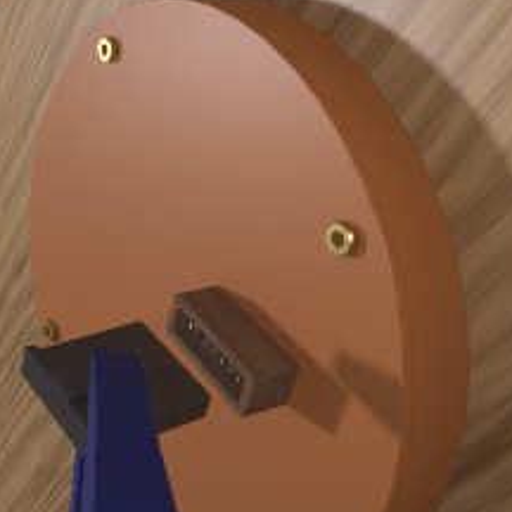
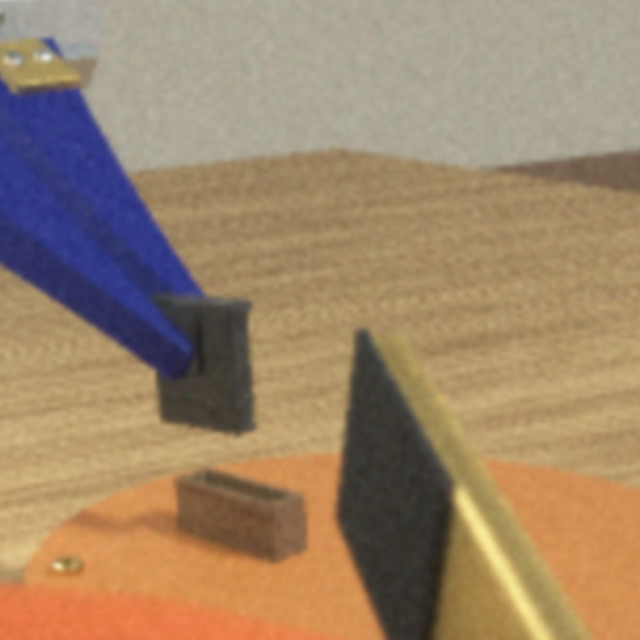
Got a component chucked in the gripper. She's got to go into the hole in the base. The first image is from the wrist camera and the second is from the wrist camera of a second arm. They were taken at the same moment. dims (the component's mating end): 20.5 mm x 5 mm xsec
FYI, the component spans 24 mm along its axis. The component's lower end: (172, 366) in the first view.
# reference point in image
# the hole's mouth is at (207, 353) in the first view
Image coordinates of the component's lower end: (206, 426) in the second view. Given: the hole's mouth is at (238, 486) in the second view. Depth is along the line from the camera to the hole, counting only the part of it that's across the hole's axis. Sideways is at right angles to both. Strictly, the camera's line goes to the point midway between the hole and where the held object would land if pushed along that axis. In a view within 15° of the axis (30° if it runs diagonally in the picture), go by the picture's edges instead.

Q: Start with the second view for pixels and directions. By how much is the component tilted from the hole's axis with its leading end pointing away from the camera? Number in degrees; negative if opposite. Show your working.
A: If it were straight, the component would be seen about 73° from end-on
It's seen about 76° from end-on
Its back end leans 76 - 73 = 3° away from the camera, so its leading end points toward the camera
Answer: -3
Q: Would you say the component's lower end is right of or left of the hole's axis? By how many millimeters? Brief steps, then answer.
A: Leading end at (206, 426), hole at (238, 486)
Gap along the axis ≈ 11.7 mm
Pushed straight in, it lands at (209, 486)
Its miss has a component of 29.6 px left
Scale that way ≈ 5.44 px/mm
Offset = 29.6 / 5.44 = 5.4 mm
Answer: Left, 5.4 mm
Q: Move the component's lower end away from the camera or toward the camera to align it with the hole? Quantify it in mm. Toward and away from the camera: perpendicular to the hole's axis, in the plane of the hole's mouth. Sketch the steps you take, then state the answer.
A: The second view: leading end at (206, 426), hole at (238, 486)
The first view: leading end at (172, 366), hole at (207, 353)
Let g be the gap along the axis, d the offset away from the second view's camera, and s the offset to the right in the second view
s ≈ -5.4 mm
In the second view it looks 11.1 mm out along the axis: 0.95 g + 0.33 d = 11.1
In the first view it looks 0.6 mm across the axis (down is positive): 1.0 d - 0.06 s = 0.6
Solving: g = 11.6 mm, d = 0.3 mm
Answer: Toward, 0.3 mm
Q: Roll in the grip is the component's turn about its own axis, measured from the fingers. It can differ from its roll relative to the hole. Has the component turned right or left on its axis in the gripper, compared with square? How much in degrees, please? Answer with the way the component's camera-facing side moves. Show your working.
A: Across its leading end, its midline runs from (197, 428) to (216, 423)
Square in the fingers, that would run from (197, 428) to (216, 423)
So it's rolled about 0°
Answer: 0°
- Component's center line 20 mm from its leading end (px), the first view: (75, 398)
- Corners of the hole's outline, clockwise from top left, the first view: (178, 306), (246, 380), (238, 404), (172, 329)
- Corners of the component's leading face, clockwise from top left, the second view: (158, 421), (177, 416), (257, 430), (238, 436)
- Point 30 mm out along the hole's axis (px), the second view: (233, 328)
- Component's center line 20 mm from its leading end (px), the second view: (198, 319)
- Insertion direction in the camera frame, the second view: [0.07, 0.98, 0.21]
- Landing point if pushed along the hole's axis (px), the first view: (225, 352)
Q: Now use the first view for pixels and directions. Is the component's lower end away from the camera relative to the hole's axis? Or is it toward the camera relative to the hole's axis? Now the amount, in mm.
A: Toward, 5.4 mm
